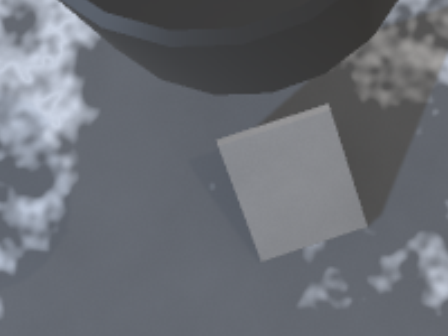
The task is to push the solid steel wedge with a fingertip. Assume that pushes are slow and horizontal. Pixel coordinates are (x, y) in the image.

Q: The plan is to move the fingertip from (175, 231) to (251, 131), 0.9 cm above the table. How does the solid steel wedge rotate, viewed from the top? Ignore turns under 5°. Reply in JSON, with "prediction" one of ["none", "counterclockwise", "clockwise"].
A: {"prediction": "clockwise"}
